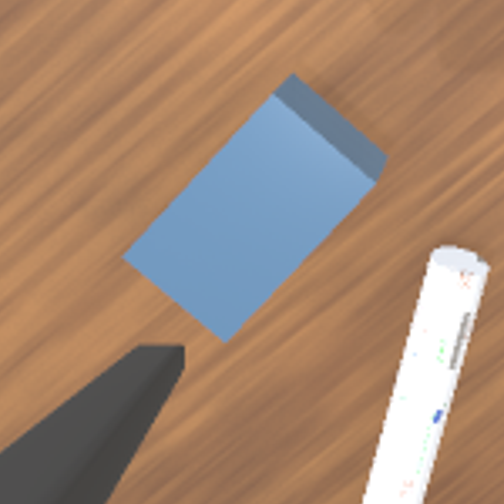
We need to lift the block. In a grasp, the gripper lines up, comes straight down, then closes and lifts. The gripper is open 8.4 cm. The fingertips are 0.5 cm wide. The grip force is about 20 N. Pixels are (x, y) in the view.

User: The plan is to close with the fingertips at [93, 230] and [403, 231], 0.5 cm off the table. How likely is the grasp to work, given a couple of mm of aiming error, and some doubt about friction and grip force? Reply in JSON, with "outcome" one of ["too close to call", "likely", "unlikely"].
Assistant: {"outcome": "too close to call"}
